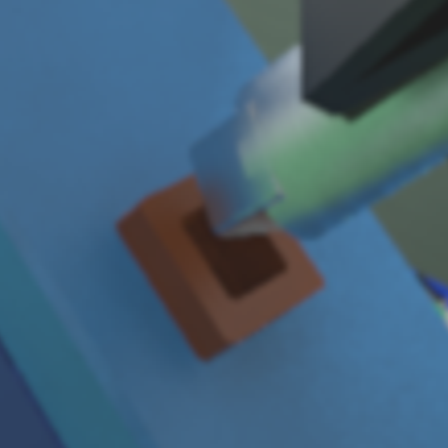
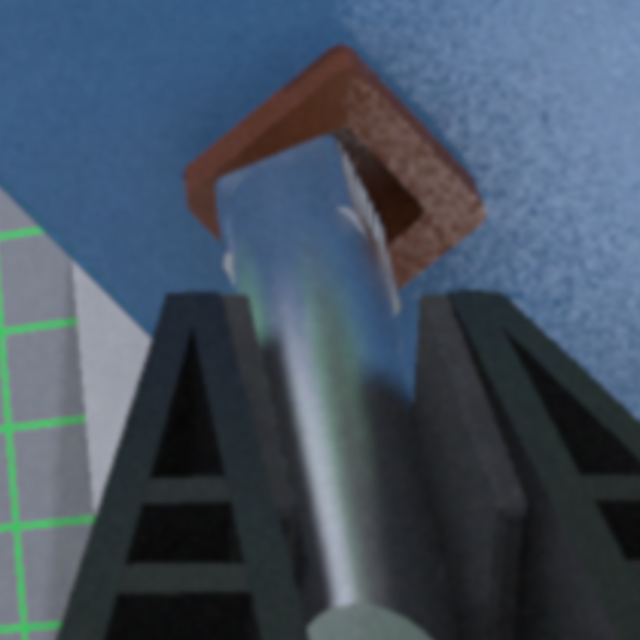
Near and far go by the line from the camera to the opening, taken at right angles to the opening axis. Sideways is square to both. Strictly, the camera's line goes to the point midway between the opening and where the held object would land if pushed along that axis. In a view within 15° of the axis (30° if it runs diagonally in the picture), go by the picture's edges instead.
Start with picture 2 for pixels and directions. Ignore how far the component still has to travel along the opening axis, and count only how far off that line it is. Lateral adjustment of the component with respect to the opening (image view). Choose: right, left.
Right
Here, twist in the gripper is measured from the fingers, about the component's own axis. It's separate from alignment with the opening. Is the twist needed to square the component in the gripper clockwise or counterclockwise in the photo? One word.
clockwise
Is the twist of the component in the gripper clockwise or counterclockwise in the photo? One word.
counterclockwise
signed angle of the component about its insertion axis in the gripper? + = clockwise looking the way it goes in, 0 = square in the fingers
-26.5°
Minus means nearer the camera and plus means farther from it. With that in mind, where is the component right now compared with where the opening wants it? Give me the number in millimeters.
-3 mm
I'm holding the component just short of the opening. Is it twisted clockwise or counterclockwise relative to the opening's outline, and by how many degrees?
Clockwise, 16.7 degrees.
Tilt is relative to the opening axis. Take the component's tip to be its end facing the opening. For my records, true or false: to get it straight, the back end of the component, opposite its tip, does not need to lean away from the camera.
True
